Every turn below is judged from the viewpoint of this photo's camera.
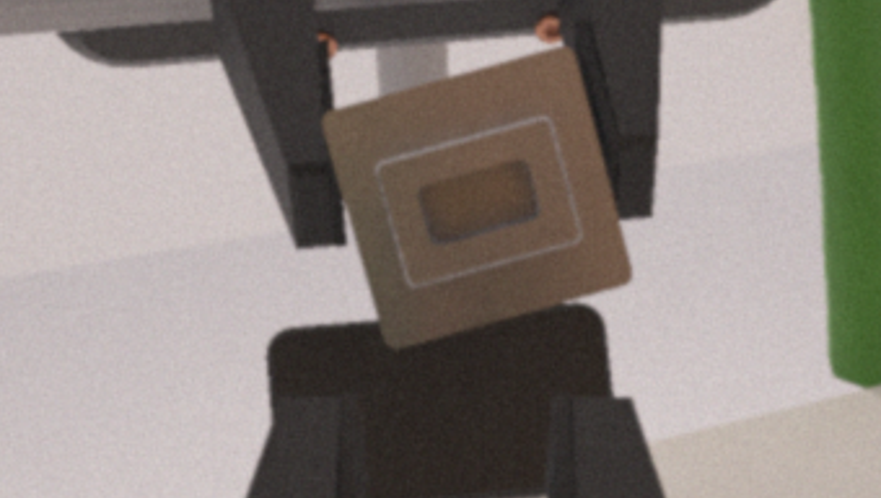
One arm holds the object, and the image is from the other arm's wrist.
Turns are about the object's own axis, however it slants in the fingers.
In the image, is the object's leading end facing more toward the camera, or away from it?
Toward

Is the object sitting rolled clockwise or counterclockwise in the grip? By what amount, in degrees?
11° counterclockwise
